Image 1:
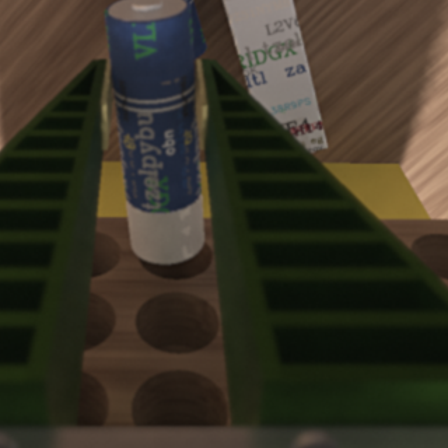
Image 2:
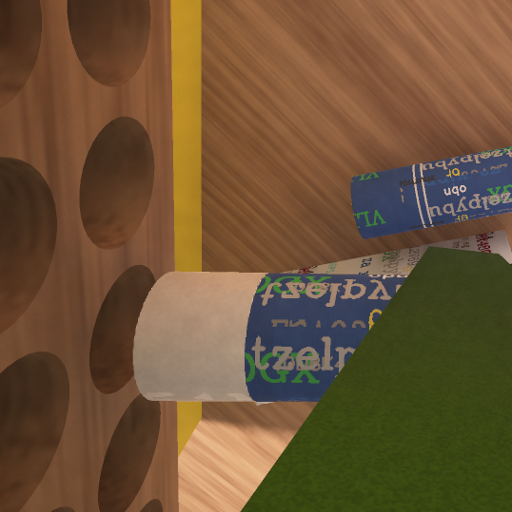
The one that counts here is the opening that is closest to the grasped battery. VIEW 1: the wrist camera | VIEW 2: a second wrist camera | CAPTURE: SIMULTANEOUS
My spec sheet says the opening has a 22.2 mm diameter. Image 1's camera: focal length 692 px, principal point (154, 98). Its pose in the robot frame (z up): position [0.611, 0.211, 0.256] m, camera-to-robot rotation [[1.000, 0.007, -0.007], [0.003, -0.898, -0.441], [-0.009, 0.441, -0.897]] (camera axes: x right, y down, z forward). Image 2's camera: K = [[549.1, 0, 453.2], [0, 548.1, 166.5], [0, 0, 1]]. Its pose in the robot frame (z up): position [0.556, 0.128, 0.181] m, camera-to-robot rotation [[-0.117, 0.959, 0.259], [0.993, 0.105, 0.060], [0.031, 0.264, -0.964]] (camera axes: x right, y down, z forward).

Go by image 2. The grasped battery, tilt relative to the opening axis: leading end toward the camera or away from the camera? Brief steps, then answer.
If it were straight, the grasped battery would be seen about 68° from end-on
It's seen about 66° from end-on
Its tail end leans 68 - 66 = 2° toward the camera, so its leading end points away from the camera
So: away
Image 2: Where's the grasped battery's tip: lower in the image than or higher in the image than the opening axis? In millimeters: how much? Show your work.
Leading end at (164, 333), opening at (127, 327)
Gap along the axis ≈ 8.6 mm
Pushed straight in, it lands at (111, 329)
Its miss has a component of 3.6 px down in the image
Scale that way ≈ 6.17 px/mm
Offset = 3.6 / 6.17 = 0.6 mm
So: lower, 0.6 mm
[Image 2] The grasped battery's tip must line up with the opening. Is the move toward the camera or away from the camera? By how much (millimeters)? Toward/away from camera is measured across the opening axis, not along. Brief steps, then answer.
Image 2: leading end at (164, 333), opening at (127, 327)
Image 1: leading end at (167, 240), opening at (175, 254)
Let g be the gap along the axis, d the offset away from image 2's camera, and s the offset downward in image 2
s ≈ 0.6 mm
In image 2 it looks 5.7 mm out along the axis: 0.91 g + 0.42 d = 5.7
In image 1 it looks -2.3 mm across the axis (right is positive): 0.53 d + 0.85 s = -2.3
Solving: g = 8.7 mm, d = -5.3 mm
So: away, 5.3 mm
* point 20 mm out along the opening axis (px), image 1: (176, 198)
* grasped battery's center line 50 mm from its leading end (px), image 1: (153, 82)
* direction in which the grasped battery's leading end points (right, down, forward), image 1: [0.08, 0.90, 0.43]
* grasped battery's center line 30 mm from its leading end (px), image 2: (341, 335)
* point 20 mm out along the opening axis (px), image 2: (241, 336)
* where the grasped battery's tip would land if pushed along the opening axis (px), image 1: (167, 264)
